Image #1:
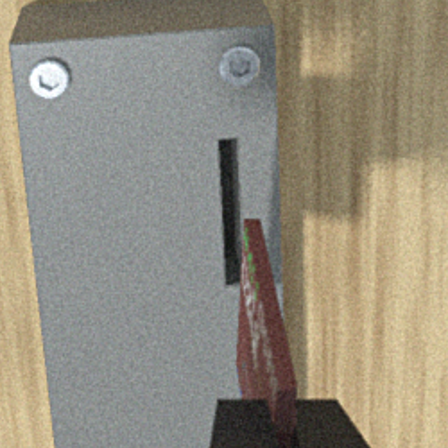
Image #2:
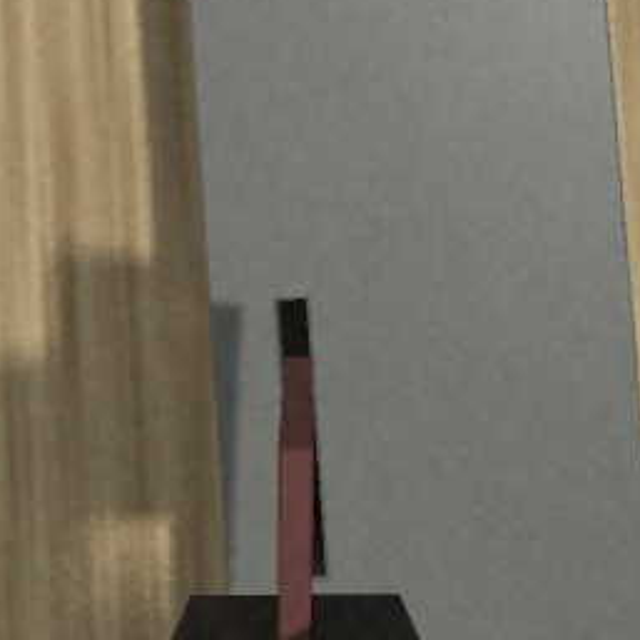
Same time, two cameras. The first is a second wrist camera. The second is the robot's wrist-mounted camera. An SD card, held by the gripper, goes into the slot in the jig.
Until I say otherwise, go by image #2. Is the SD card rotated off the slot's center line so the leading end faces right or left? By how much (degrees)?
0°
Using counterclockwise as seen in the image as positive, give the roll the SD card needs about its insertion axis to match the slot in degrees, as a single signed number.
4
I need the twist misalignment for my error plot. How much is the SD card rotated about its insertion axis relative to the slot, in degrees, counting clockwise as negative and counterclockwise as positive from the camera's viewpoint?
-4°
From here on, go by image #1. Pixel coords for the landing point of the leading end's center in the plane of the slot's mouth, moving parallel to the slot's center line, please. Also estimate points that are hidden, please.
(232, 223)
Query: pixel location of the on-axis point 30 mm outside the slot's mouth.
(254, 316)
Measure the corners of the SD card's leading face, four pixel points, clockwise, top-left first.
(244, 217), (260, 217), (250, 362), (235, 362)
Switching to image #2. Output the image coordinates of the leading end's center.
(298, 517)
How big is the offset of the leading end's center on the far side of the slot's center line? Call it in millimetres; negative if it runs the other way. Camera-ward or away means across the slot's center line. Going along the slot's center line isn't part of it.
-1.5
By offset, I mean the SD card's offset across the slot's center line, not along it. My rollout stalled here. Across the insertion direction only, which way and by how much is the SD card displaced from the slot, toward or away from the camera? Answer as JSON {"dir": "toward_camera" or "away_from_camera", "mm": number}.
{"dir": "toward_camera", "mm": 1.5}
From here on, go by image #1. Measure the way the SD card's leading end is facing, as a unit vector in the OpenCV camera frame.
[-0.01, -0.44, 0.90]
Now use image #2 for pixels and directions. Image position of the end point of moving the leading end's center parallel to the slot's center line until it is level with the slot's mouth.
(299, 422)
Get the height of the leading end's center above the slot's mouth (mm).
21.4 mm
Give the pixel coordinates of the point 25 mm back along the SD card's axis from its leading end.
(295, 620)
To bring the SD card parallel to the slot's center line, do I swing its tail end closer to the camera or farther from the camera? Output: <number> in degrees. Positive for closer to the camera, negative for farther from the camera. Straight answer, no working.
-7
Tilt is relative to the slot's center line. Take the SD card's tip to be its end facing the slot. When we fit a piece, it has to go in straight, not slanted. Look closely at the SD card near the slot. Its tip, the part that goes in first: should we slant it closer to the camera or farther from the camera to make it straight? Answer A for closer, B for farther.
A
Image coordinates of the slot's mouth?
(301, 439)
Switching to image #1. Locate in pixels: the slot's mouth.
(231, 214)
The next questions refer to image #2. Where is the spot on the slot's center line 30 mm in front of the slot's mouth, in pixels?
(300, 585)
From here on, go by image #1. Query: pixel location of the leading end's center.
(247, 292)
